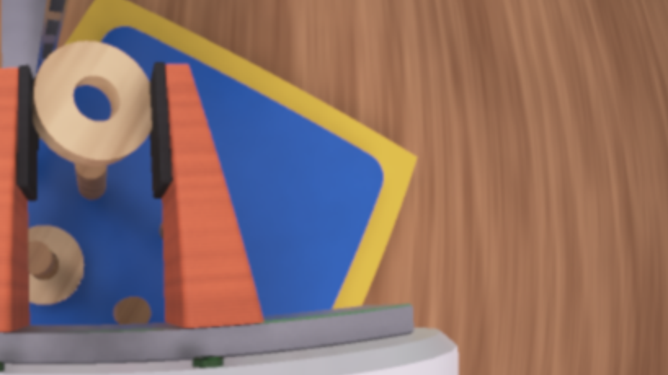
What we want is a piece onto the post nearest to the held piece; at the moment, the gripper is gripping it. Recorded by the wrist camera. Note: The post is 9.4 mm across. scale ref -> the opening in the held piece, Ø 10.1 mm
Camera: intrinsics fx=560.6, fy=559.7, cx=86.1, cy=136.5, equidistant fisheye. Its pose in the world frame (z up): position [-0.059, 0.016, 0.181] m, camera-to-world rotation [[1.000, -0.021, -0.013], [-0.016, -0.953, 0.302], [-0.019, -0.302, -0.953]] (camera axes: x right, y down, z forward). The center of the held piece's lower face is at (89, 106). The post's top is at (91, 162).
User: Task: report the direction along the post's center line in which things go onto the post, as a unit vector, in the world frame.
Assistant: [0.00, 0.00, -1.00]
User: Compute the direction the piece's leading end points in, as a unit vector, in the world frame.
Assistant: [-0.33, -0.01, -0.94]
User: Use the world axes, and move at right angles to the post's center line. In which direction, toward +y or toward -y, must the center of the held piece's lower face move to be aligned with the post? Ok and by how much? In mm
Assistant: 0 mm
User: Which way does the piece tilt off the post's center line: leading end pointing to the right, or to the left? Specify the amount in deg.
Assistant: Left, 19 deg
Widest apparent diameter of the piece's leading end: 123 px
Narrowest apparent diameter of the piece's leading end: 108 px
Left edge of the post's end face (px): (74, 163)
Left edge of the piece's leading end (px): (28, 99)
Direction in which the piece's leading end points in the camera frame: [-0.31, 0.30, 0.90]
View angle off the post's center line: 15 deg
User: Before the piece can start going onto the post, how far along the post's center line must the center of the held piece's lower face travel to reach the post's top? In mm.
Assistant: Unclear from nearly end-on: probably 35 to 52 mm. A look from the side would settle it.
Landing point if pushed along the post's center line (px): (91, 162)
